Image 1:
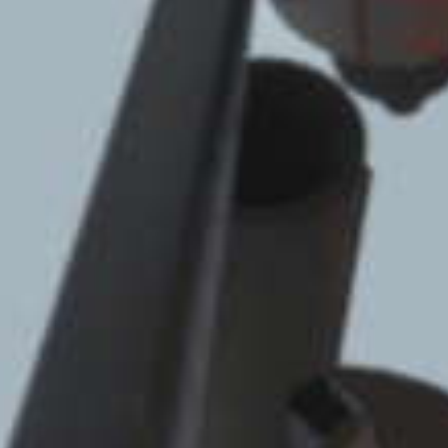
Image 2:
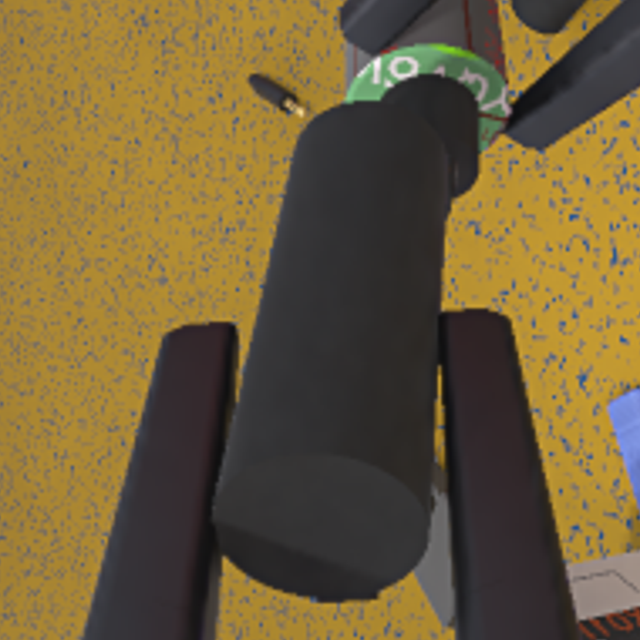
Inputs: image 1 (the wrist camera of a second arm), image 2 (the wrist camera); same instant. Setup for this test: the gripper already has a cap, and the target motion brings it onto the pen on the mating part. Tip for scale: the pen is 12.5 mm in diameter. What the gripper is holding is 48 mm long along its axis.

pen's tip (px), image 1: (403, 97)
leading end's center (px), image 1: (266, 135)
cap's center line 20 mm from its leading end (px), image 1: (249, 280)
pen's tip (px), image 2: (433, 212)
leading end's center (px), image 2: (371, 163)
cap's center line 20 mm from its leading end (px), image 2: (353, 288)
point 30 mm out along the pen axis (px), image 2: (446, 439)
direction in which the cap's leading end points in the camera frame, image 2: [0.04, -0.52, 0.85]
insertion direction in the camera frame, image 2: [-0.04, -0.63, 0.77]
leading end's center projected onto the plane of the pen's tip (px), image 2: (370, 154)
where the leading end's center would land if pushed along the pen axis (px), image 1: (265, 124)
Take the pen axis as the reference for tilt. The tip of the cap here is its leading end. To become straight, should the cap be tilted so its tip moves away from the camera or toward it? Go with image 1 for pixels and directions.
It should be tilted so its tip moves toward the camera.
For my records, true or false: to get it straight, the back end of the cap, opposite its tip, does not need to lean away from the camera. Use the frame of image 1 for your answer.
False
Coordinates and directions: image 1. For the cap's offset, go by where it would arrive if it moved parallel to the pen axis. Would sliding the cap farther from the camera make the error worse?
No
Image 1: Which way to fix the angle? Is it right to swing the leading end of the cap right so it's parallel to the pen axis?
no
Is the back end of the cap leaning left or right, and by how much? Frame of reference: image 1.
Left, 9°
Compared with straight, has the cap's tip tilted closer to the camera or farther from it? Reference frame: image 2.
Farther from the camera.
